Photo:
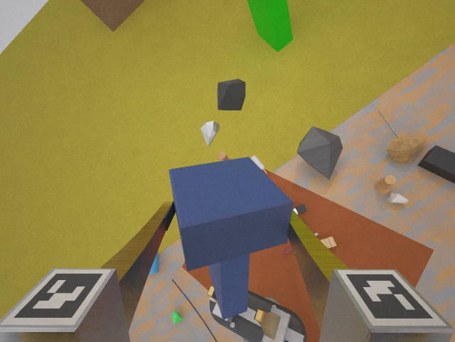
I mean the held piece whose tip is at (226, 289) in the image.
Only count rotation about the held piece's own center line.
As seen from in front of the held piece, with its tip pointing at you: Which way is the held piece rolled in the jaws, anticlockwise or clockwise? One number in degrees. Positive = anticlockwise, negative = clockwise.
-18
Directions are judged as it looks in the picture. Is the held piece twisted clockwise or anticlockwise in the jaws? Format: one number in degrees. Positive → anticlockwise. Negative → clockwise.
18
